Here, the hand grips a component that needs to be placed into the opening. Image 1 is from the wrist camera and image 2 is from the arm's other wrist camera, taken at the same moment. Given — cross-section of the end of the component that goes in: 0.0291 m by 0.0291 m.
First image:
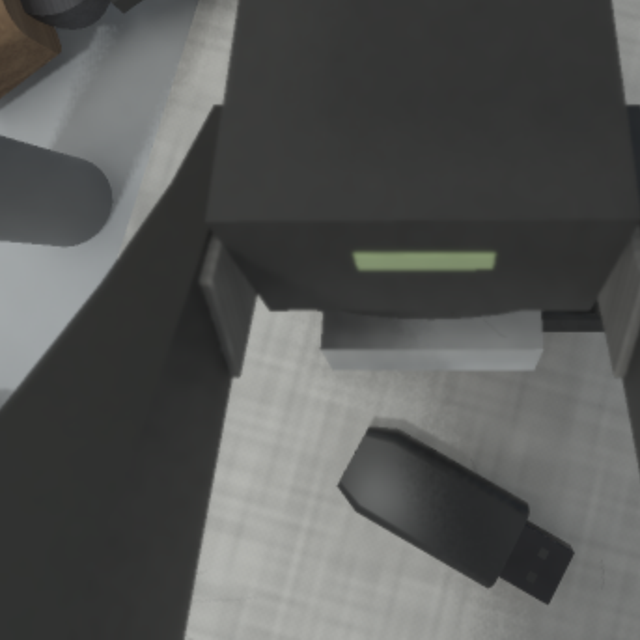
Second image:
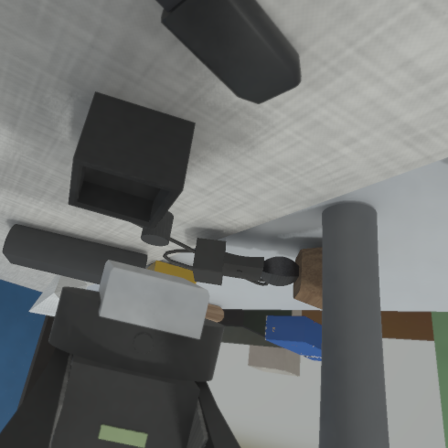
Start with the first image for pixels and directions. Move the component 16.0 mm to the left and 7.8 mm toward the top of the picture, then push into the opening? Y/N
No. That move goes the wrong way. Swing the component's back end 20° toward the bottom of the picture, pivoting on its tip. Shift the component 16.0 mm to the right and 7.8 mm toward the top of the picture. Then guide it straight in.
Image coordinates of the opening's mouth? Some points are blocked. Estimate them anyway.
[516, 234]
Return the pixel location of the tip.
[433, 278]
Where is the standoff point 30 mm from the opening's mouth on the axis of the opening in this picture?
[539, 226]
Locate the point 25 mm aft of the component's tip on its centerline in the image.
[429, 212]
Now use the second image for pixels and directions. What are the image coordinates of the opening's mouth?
[118, 199]
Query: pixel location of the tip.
[153, 273]
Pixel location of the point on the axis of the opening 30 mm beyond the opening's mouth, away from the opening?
[98, 278]
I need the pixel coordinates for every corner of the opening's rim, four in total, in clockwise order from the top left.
[82, 167], [170, 193], [148, 224], [76, 203]
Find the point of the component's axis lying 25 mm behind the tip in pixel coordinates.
[133, 350]
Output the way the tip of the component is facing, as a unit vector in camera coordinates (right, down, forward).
[0.24, -0.97, 0.06]
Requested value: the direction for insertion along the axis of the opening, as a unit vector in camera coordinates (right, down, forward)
[0.22, -0.89, 0.40]
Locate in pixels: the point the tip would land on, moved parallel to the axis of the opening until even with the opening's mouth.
[167, 202]
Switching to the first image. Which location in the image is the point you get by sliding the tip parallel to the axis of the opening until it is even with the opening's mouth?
[432, 276]
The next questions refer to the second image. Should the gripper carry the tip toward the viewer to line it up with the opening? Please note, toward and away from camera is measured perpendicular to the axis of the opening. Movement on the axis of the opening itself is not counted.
no
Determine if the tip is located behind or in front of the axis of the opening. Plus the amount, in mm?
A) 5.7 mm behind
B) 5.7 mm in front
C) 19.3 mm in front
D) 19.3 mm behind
B
